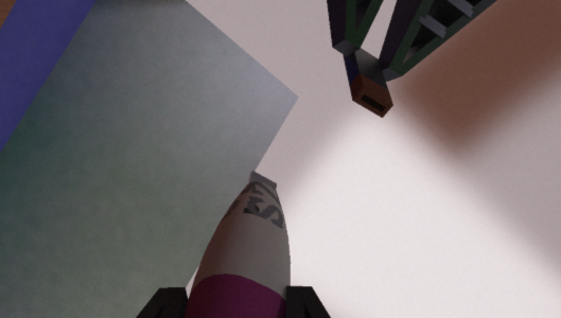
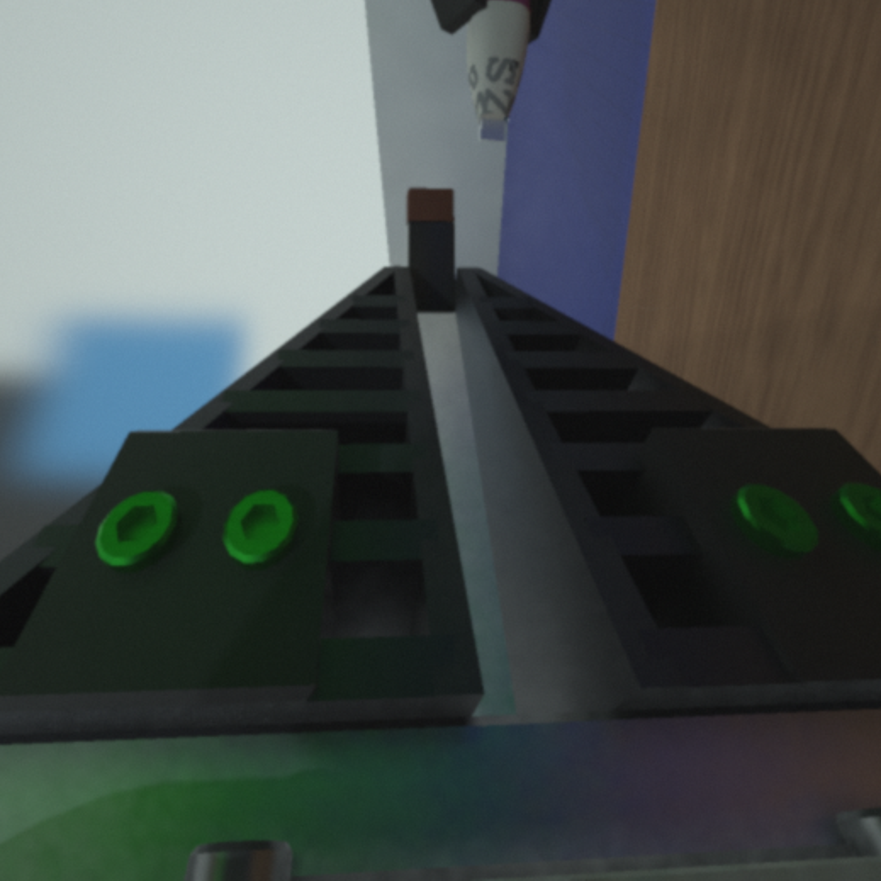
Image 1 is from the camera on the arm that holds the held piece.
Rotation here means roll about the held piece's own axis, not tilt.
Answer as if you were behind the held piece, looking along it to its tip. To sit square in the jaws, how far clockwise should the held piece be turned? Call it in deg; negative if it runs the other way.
-32
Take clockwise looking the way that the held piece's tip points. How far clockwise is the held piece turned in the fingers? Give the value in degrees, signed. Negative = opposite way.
+32
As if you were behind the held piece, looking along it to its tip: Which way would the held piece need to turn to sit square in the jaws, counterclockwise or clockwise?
Counterclockwise
